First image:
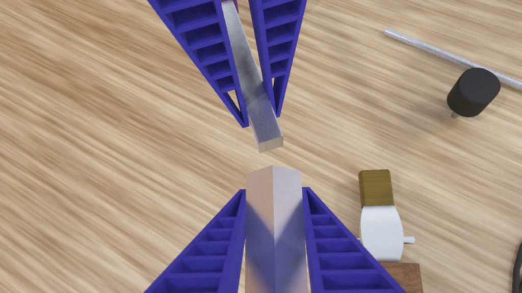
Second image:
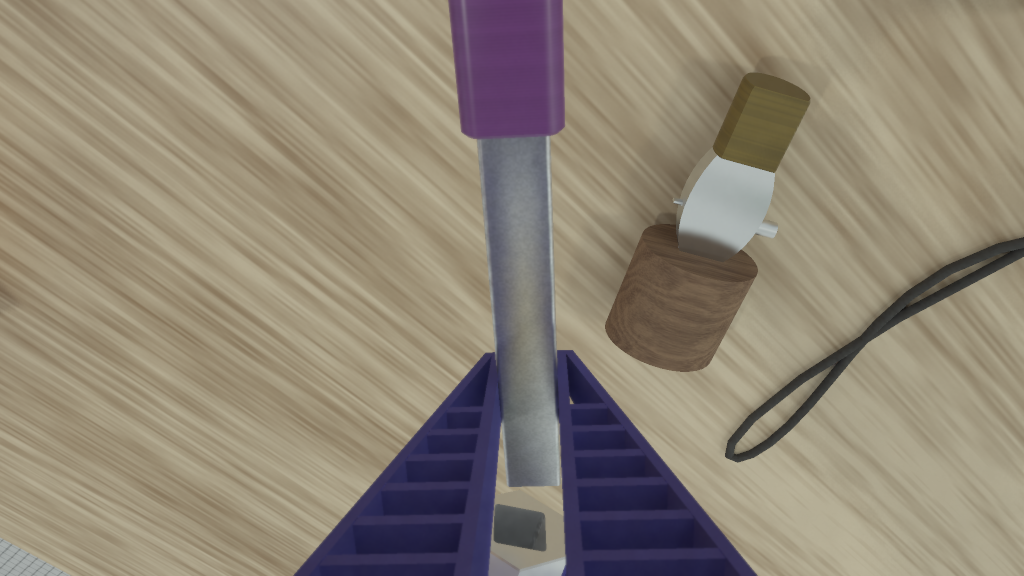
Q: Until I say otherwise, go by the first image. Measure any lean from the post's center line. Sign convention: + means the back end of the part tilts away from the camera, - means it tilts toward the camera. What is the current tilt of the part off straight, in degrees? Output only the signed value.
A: -8
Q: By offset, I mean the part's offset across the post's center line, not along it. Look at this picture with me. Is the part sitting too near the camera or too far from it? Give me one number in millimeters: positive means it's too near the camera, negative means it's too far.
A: +3 mm
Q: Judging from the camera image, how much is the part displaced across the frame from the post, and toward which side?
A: 3 mm toward the left
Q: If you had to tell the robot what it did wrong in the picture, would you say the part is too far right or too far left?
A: I'd say it's too far left.
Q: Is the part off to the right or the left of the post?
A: It's off to the left.
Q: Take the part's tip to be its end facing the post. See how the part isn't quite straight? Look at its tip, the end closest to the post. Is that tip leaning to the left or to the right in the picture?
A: Right
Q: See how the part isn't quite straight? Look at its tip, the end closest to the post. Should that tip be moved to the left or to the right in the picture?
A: Left
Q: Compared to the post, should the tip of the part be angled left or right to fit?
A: Left.
